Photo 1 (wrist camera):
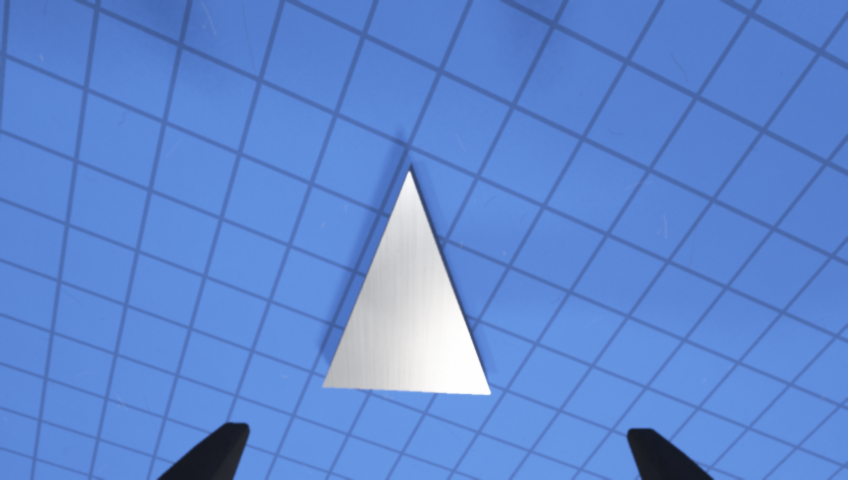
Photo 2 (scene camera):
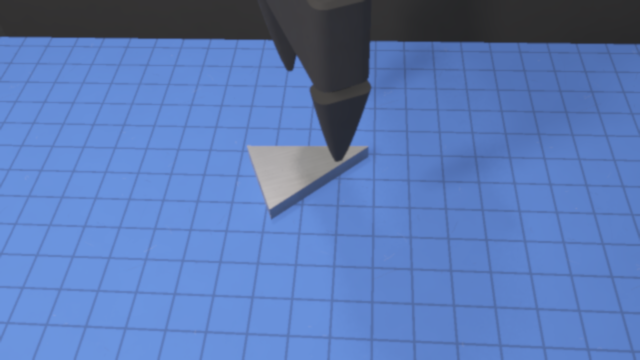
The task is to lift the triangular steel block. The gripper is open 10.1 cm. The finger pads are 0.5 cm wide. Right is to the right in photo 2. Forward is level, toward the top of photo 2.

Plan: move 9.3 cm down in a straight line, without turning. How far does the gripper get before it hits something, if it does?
About 8.5 cm
